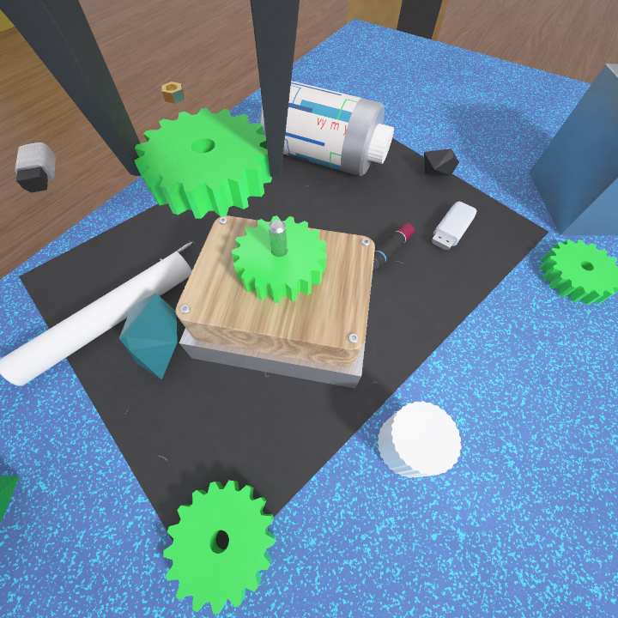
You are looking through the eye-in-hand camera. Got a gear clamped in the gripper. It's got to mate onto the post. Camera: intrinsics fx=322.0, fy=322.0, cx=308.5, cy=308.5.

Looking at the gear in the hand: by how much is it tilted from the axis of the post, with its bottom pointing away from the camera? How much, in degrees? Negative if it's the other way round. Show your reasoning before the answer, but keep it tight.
Bottom at (211, 173)
10 mm back along its center line: (204, 150)
If it were straight, that would be at (204, 150)
The difference has a component of 0.0 px toward the camera
At about 1.71 px/mm, that's 0.0 / 1.71 = 0.0 mm
Its top leans asin(0.0 / 10) = 0° that way
Final answer: 0
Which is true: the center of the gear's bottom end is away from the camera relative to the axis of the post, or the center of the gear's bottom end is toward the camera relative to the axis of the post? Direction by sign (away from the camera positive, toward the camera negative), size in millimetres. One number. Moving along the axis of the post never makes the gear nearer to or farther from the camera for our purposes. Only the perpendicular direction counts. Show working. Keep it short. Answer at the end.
Bottom at (211, 173), post at (276, 224)
Gap along the axis ≈ 24.4 mm
Pushed straight on, it lands at (224, 219)
Its miss has a component of 12.7 px away from the camera
Scale that way ≈ 1.62 px/mm
Offset = 12.7 / 1.62 = 7.8 mm
Final answer: 7.8
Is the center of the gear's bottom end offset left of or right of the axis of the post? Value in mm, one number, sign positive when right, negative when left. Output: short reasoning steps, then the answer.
Bottom at (211, 173), post at (276, 224)
Gap along the axis ≈ 24.4 mm
Pushed straight on, it lands at (224, 219)
Its miss has a component of 50.5 px left
Scale that way ≈ 2.23 px/mm
Offset = 50.5 / 2.23 = 22.6 mm
Final answer: -22.6
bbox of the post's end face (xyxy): [271, 220, 282, 228]
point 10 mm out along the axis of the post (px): (275, 207)
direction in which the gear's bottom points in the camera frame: [-0.02, 0.49, 0.87]
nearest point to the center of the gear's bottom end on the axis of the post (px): (272, 178)
